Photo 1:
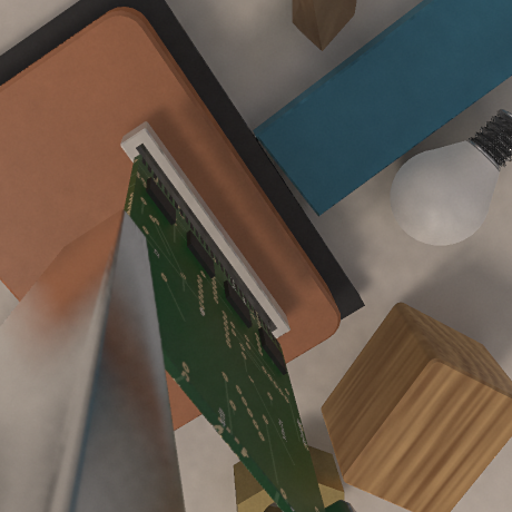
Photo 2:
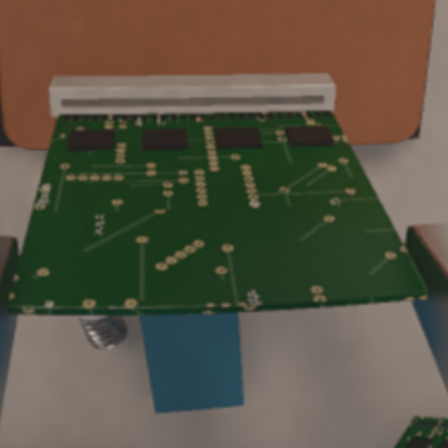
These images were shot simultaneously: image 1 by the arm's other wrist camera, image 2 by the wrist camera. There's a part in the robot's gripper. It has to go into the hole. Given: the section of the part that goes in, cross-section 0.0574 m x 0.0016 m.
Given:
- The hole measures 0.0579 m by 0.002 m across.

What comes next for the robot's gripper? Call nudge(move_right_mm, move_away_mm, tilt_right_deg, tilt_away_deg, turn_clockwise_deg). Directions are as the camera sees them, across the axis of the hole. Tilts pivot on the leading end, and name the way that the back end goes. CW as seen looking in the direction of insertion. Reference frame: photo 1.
nudge(0.1, 0.0, 0, 0, 0)
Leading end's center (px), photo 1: (211, 256)
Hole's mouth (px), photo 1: (210, 243)
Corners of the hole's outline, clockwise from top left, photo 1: (136, 149), (144, 144), (276, 327), (270, 331)
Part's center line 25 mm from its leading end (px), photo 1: (218, 310)
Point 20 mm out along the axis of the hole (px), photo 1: (215, 281)
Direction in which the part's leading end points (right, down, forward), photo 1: [-0.08, -0.33, 0.94]
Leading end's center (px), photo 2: (195, 115)
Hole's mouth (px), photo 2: (193, 102)
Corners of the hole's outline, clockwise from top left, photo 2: (62, 98), (322, 95), (321, 103), (63, 107)
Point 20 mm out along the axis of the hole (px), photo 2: (198, 142)
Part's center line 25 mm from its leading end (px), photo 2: (203, 173)
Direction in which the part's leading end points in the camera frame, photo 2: [-0.09, -0.32, 0.94]
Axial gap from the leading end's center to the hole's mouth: 7 mm
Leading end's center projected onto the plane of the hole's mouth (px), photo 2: (194, 101)
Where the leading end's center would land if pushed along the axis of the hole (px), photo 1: (210, 243)
